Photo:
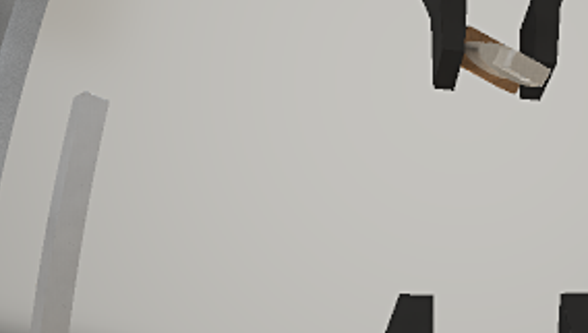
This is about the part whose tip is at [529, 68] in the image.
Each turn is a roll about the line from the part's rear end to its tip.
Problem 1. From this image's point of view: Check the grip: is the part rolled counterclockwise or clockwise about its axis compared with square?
clockwise
